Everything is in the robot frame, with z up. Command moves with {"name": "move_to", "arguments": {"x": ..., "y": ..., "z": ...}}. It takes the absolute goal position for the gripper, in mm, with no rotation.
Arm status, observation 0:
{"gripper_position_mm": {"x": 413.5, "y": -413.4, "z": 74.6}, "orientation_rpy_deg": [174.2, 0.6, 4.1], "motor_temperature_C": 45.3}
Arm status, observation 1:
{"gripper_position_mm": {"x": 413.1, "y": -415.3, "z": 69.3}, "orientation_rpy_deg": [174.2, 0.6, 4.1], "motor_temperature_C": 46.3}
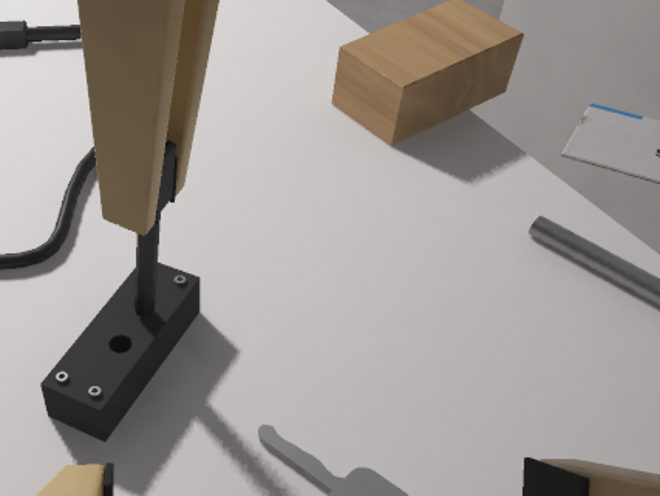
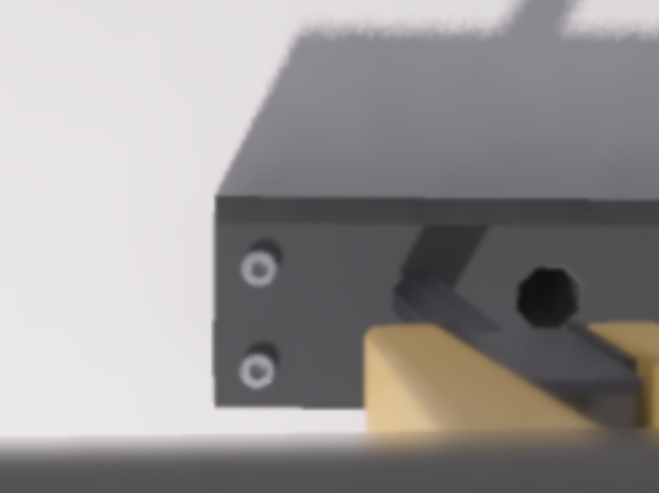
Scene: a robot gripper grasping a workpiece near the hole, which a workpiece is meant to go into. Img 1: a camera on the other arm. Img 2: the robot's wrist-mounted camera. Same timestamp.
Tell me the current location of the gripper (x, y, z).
{"x": 413.1, "y": -415.3, "z": 69.3}
